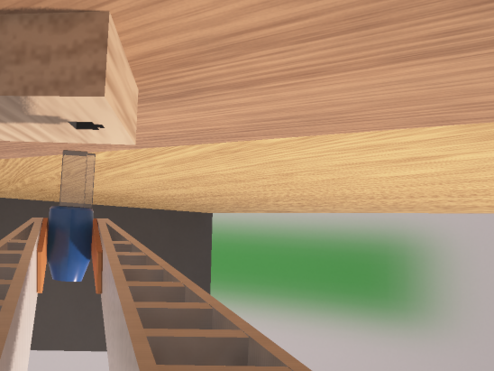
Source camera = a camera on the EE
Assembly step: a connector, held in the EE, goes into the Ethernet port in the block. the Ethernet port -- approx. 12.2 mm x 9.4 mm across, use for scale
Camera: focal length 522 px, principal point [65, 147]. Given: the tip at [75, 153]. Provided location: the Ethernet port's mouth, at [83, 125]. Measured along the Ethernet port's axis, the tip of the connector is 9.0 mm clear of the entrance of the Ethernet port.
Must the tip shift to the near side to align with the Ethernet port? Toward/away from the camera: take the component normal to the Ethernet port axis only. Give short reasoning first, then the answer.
Tip at [75, 153], Ethernet port at [83, 125]
Gap along the axis ≈ 9.0 mm
Pushed straight in, it lands at [77, 121]
Its miss has a component of 4.3 px to the near side
Scale that way ≈ 0.65 px/mm
Offset = 4.3 / 0.65 = 6.6 mm
Final answer: no

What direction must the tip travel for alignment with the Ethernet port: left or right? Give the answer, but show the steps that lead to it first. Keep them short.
Tip at [75, 153], Ethernet port at [83, 125]
Gap along the axis ≈ 9.0 mm
Pushed straight in, it lands at [77, 121]
Its miss has a component of 6.8 px left
Scale that way ≈ 3.52 px/mm
Offset = 6.8 / 3.52 = 1.9 mm
Final answer: right

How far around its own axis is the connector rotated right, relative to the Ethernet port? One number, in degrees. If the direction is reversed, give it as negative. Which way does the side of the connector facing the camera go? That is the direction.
13

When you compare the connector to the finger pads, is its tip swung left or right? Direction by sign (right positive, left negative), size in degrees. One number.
3

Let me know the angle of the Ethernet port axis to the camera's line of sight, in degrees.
80

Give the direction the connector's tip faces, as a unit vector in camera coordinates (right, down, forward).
[0.07, -0.99, 0.14]

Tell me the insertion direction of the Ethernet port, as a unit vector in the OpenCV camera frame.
[0.07, -0.99, 0.14]

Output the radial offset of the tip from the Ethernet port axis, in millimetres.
6.9

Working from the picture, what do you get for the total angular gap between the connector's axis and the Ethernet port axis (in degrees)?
0
